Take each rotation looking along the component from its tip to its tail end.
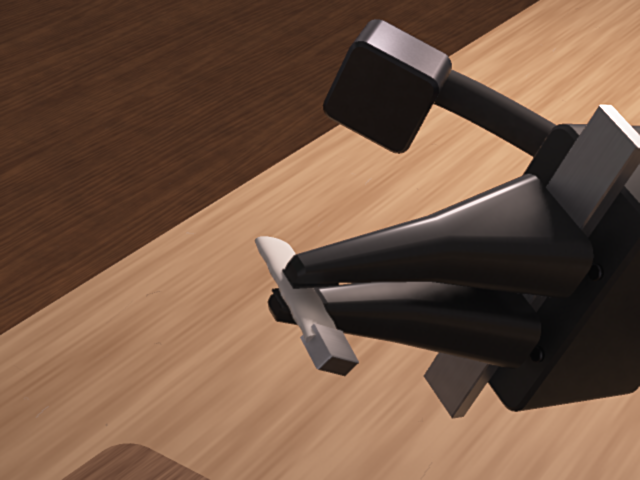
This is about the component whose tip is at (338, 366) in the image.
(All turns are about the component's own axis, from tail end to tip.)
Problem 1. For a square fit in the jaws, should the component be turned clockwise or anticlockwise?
anticlockwise

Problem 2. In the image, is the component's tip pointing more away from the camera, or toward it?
toward
